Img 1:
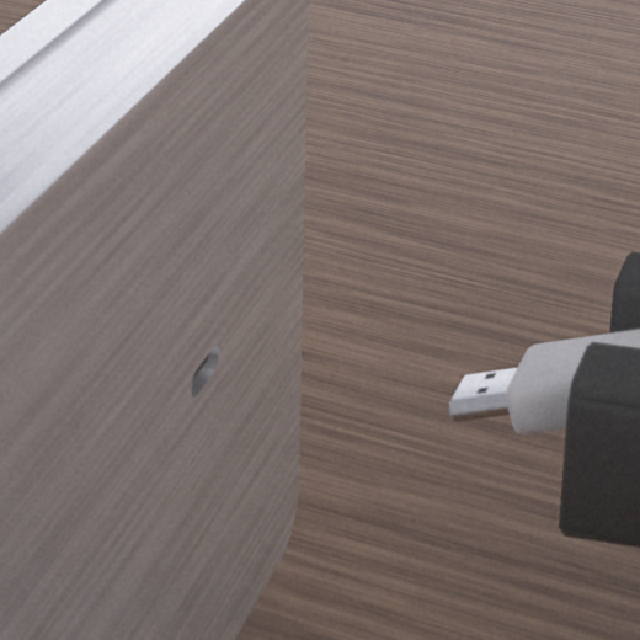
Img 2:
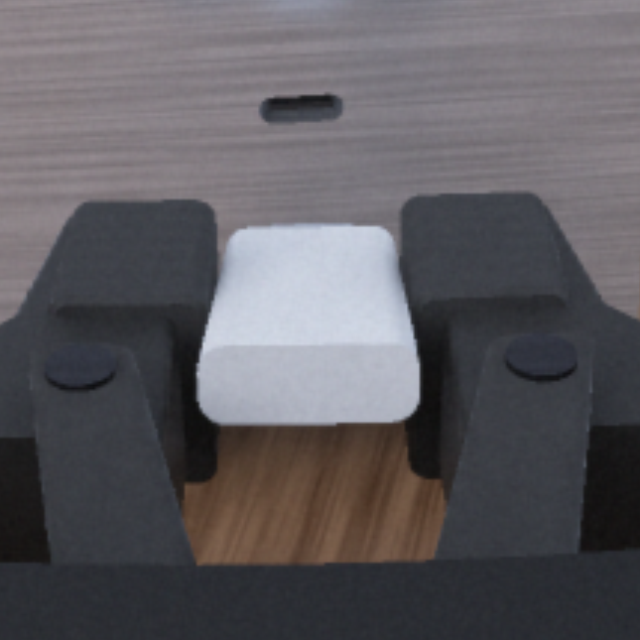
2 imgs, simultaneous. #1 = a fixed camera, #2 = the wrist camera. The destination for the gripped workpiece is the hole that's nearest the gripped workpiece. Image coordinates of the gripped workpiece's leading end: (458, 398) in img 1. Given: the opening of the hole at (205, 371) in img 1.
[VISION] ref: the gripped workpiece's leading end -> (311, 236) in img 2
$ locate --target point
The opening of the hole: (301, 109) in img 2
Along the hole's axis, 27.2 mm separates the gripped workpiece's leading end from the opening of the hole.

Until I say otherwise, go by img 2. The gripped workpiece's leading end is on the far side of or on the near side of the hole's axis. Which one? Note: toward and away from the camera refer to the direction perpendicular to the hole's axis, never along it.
near side

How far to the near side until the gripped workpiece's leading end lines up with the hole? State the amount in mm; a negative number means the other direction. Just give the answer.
-0.6

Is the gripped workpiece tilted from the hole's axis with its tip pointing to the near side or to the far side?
far side

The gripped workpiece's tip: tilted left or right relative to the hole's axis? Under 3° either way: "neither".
neither
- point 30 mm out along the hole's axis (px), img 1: (483, 410)
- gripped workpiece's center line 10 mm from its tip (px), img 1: (551, 385)
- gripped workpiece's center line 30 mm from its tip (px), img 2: (309, 337)
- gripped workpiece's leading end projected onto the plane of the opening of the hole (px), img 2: (307, 103)
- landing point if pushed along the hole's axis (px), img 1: (207, 362)
